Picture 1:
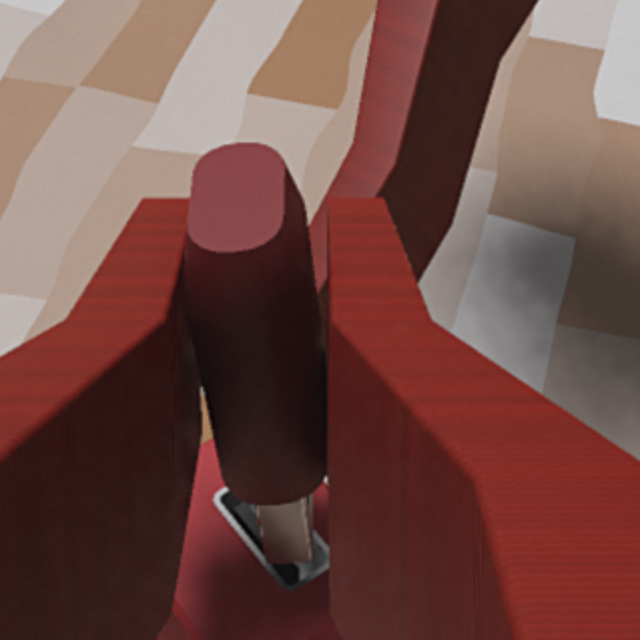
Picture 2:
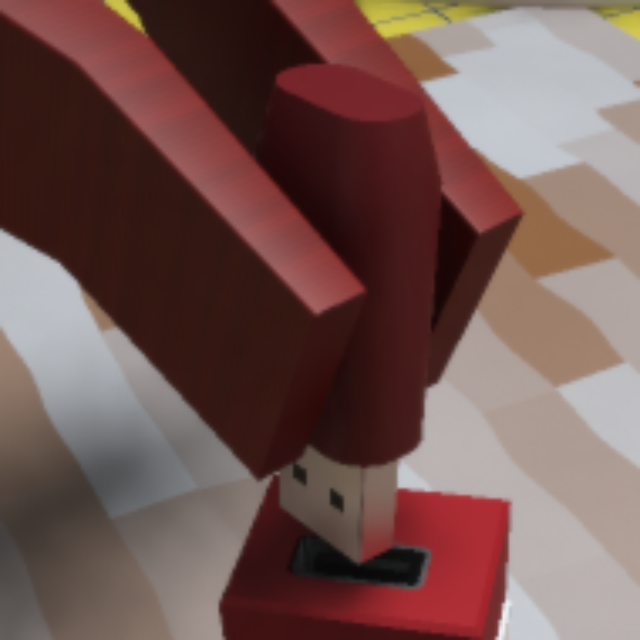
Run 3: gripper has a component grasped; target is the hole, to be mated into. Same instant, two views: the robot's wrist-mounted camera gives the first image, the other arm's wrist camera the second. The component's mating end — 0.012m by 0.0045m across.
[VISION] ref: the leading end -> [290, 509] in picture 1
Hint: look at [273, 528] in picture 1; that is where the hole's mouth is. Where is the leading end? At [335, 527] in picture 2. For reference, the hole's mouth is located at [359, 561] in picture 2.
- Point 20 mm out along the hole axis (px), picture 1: [269, 396]
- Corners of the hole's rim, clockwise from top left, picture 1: [216, 497], [258, 472], [332, 559], [289, 588]
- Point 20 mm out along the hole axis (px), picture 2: [351, 393]
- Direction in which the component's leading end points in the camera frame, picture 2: [-0.03, 0.75, 0.67]
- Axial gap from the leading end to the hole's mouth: 4.7 mm
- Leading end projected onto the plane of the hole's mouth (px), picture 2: [337, 563]
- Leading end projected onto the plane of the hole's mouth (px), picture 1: [290, 538]

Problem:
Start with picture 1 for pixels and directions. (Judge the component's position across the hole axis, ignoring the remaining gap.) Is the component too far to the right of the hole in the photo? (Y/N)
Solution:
Y

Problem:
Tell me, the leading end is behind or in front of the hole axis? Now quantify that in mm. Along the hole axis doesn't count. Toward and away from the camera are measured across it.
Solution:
1.3 mm in front

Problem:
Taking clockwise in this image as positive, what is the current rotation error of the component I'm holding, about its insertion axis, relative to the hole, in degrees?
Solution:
+37°

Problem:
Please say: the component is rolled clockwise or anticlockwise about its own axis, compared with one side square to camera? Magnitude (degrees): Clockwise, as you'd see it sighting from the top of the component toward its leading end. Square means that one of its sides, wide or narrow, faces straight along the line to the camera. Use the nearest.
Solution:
9° clockwise

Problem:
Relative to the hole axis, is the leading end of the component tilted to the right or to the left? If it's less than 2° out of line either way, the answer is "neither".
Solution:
Right

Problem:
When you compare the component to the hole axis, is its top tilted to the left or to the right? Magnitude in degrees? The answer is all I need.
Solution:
5° left

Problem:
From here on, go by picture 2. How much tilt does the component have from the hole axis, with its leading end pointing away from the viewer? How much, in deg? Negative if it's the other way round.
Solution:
-3
